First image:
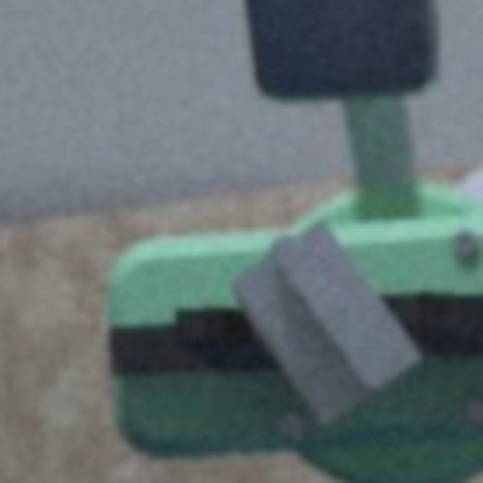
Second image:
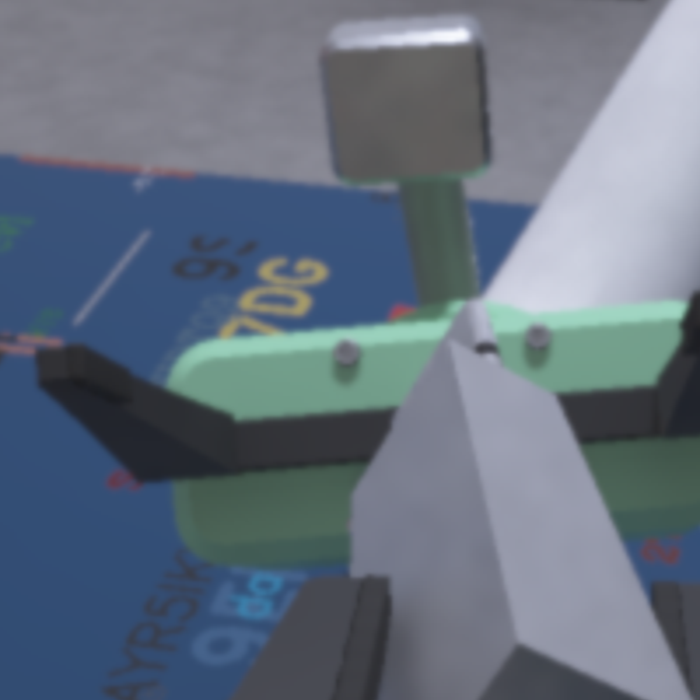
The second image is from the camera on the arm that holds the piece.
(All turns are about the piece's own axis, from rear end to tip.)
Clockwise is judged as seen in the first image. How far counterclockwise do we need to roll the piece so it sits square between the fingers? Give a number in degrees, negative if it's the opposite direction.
-32

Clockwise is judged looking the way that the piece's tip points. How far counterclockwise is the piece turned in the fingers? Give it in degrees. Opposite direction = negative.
-32

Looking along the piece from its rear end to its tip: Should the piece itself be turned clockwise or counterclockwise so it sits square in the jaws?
counterclockwise

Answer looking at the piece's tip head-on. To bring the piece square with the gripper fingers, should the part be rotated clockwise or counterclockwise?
clockwise
